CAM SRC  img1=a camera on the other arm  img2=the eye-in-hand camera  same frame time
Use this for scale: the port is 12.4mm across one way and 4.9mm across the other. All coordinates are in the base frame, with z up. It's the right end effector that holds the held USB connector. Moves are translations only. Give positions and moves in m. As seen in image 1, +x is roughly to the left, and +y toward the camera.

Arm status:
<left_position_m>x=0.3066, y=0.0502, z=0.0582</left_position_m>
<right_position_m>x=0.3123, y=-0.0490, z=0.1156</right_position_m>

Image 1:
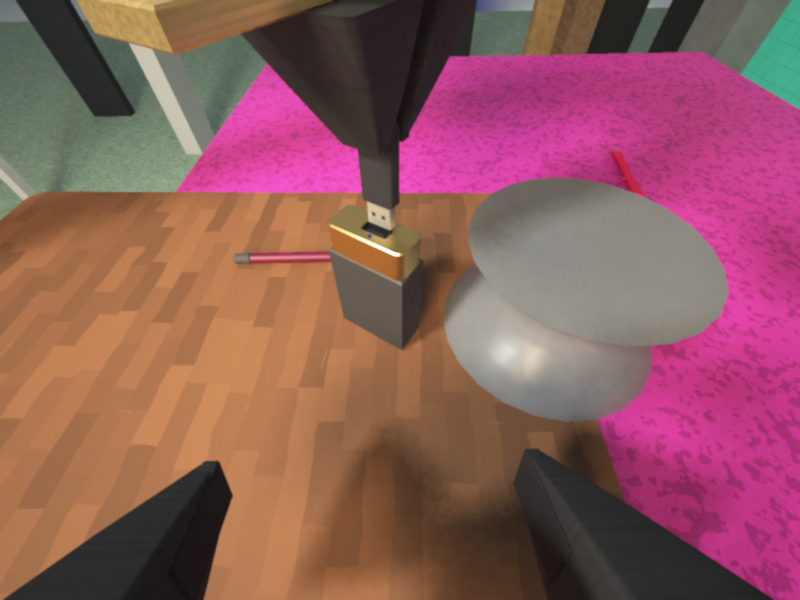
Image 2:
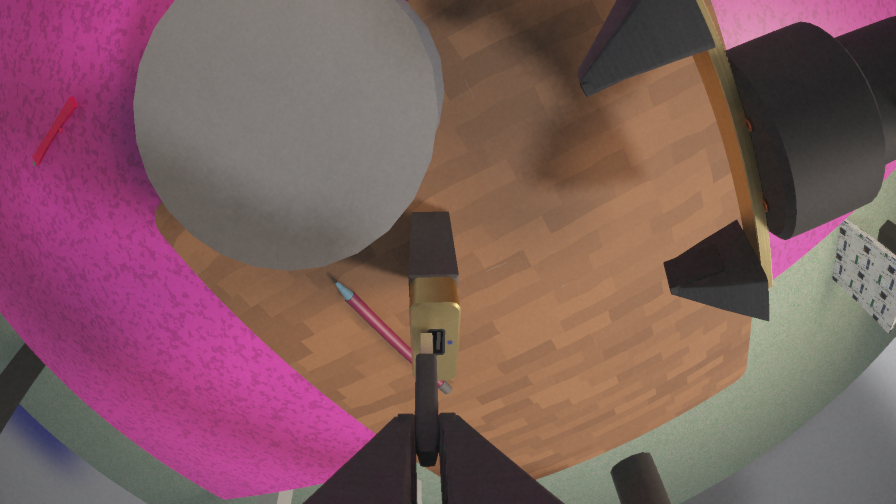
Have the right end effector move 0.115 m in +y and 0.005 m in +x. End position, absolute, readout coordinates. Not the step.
x=0.3173, y=0.0660, z=0.1156
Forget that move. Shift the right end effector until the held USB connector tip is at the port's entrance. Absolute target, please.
x=0.3144, y=-0.0458, z=0.1147
